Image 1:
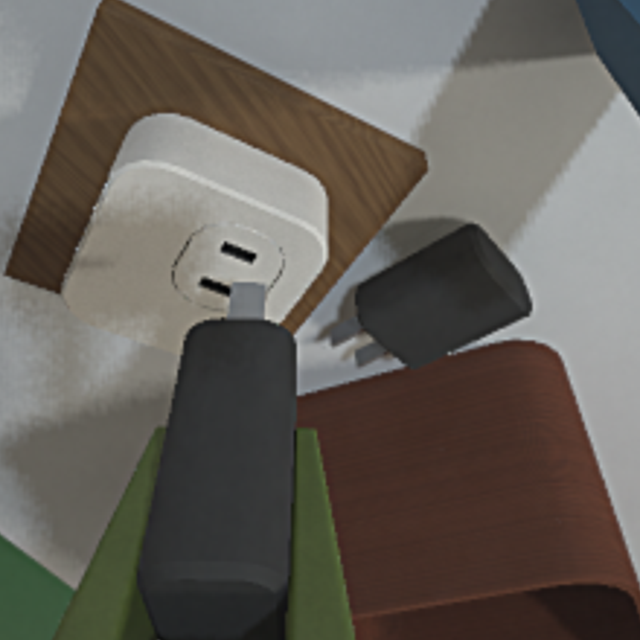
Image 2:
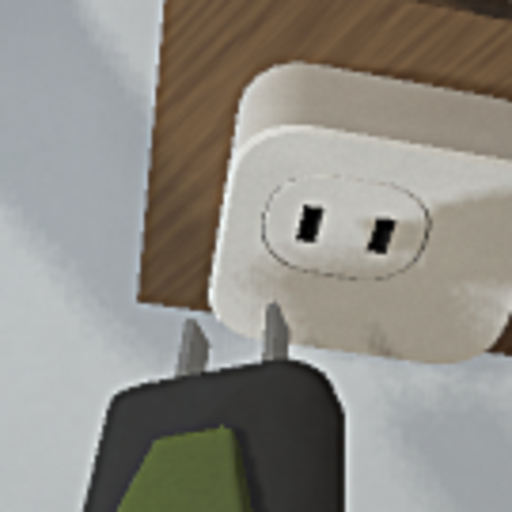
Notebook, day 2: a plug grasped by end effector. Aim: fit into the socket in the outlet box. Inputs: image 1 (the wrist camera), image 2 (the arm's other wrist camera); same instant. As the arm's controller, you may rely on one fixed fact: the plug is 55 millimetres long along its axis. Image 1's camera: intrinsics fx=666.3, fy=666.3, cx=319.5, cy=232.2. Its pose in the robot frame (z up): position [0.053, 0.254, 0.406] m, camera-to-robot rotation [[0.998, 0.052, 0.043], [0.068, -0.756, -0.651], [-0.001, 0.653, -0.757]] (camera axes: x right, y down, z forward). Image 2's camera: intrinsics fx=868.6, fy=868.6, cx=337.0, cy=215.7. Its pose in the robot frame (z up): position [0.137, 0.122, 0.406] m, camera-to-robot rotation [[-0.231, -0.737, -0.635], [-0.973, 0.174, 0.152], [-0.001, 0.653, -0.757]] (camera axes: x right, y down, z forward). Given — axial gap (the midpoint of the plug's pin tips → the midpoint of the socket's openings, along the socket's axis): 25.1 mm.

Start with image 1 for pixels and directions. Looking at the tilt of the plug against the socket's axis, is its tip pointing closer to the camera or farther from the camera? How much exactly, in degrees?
0 degrees

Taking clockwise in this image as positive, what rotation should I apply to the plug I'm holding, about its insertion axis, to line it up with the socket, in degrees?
+28°

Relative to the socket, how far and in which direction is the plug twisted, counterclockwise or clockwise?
It's twisted 28° counterclockwise.

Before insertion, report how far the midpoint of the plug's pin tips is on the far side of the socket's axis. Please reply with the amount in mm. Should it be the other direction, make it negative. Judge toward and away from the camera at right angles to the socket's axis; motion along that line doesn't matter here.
-15.6

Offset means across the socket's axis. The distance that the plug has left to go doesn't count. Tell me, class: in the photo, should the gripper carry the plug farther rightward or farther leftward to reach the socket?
It should carry it farther leftward.

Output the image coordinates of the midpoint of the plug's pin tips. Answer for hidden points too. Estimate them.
(250, 307)

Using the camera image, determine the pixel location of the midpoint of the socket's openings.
(227, 270)

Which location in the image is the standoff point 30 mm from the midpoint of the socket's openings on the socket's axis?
(211, 374)

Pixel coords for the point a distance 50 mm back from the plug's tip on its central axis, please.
(221, 580)

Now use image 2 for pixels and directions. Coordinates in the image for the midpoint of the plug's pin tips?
(238, 322)

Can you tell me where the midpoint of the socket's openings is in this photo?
(345, 230)

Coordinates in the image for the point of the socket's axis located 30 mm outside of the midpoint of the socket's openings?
(347, 365)

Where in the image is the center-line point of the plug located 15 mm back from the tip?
(228, 405)

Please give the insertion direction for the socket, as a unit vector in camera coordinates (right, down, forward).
[0.00, -0.65, 0.76]

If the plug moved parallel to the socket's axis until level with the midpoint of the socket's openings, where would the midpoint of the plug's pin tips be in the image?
(251, 213)

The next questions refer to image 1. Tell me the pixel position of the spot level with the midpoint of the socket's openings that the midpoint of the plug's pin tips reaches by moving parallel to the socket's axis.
(260, 223)
